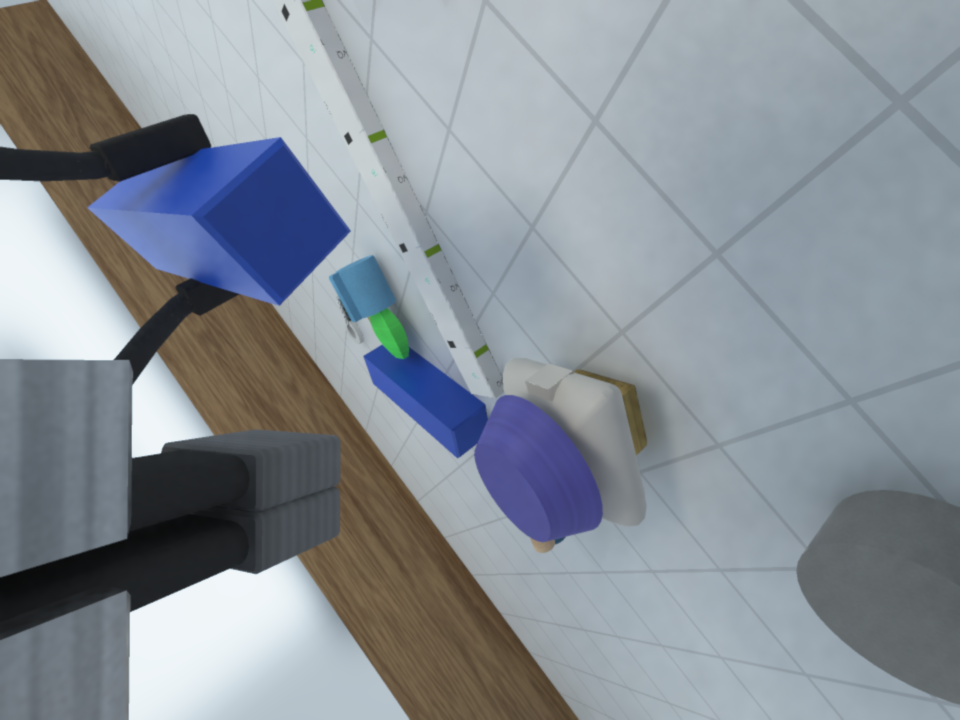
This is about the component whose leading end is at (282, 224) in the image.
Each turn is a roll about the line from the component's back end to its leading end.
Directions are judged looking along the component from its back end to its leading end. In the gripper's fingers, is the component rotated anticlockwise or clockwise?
Clockwise
